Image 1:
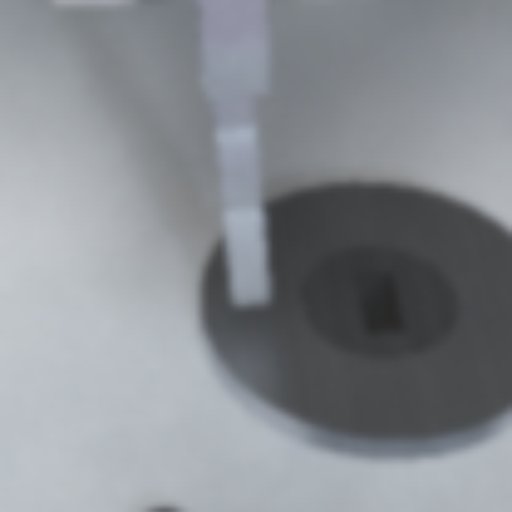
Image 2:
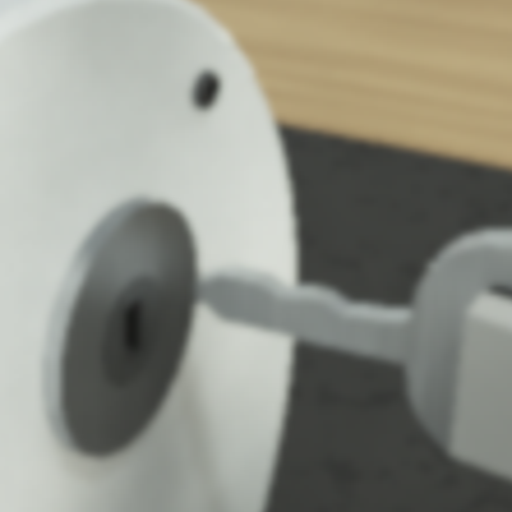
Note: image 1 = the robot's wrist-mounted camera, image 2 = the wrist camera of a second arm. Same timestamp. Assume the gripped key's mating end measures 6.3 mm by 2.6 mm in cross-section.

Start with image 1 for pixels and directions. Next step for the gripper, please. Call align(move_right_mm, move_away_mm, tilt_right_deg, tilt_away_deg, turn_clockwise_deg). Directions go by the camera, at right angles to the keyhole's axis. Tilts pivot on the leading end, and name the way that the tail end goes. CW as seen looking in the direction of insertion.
align(9.9, 3.2, 7, 1, -1)
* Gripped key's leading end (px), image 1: [249, 294]
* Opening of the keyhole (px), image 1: [379, 301]
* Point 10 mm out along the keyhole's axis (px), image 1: [394, 206]
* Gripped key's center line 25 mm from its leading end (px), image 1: [226, 22]
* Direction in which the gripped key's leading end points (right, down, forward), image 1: [0.11, 0.65, 0.75]
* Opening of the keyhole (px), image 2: [132, 330]
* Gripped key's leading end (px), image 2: [200, 284]
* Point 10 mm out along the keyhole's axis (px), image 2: [213, 355]
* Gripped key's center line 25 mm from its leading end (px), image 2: [417, 334]
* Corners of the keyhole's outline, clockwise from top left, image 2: [123, 310], [139, 296], [141, 351], [125, 364]
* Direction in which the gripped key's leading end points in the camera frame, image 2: [-0.96, -0.24, 0.14]
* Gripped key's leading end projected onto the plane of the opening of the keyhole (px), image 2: [182, 279]
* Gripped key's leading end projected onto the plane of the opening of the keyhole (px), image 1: [248, 316]
